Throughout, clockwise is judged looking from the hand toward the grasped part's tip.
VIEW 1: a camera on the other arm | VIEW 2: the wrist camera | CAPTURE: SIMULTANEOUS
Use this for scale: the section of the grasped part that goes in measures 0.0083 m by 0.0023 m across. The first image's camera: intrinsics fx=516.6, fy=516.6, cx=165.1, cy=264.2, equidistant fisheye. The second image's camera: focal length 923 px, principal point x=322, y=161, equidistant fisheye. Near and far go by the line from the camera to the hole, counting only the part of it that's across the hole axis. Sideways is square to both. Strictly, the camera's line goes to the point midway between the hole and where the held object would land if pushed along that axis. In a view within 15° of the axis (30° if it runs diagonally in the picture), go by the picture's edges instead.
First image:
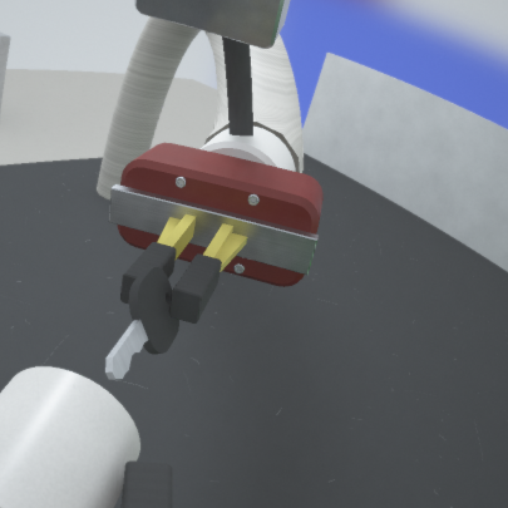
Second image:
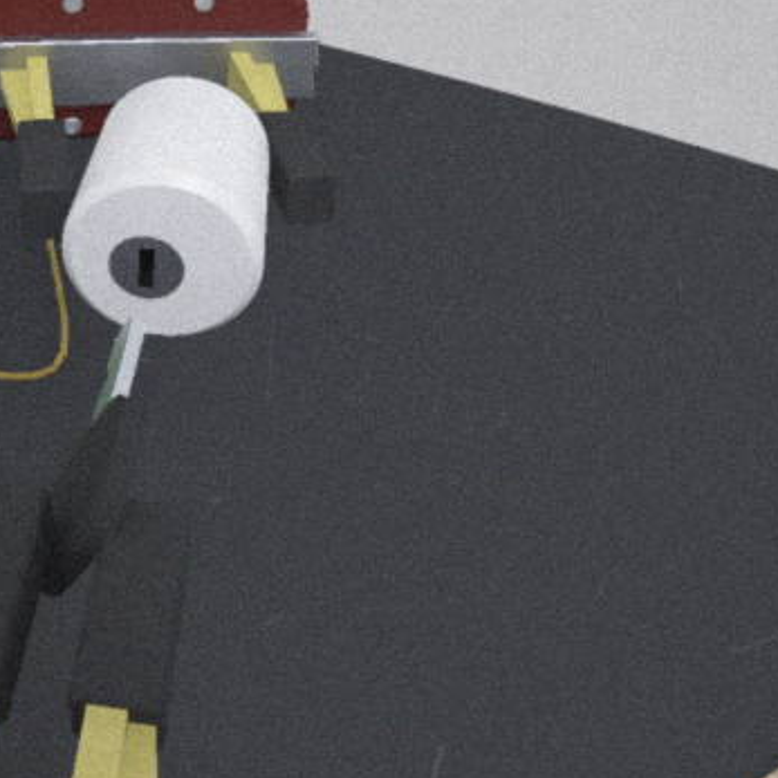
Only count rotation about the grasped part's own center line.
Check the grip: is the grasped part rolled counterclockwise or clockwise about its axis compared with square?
clockwise
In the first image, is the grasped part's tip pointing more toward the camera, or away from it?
toward
